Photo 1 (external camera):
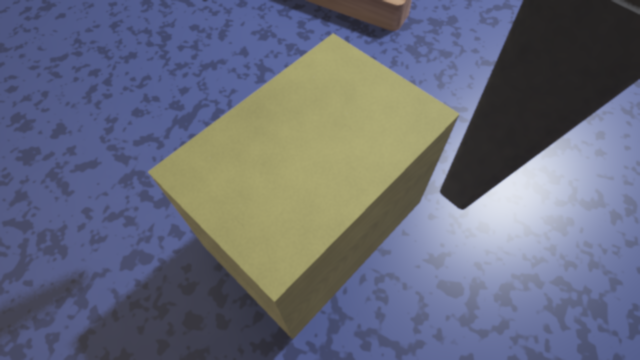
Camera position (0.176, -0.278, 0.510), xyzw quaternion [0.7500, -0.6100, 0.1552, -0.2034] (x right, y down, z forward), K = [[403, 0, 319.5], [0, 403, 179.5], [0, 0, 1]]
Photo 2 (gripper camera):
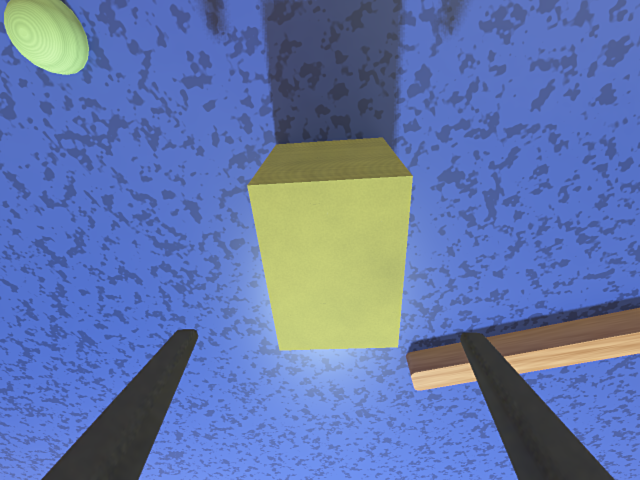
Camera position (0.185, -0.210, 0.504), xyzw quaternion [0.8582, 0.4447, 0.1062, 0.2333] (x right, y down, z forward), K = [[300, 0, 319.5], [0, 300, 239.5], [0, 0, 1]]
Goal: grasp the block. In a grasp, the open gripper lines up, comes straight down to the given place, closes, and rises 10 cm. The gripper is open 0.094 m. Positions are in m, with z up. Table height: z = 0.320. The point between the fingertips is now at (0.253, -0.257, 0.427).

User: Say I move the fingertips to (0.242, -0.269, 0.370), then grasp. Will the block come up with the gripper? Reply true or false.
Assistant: false

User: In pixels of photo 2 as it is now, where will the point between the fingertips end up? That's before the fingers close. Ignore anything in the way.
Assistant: (297, 246)
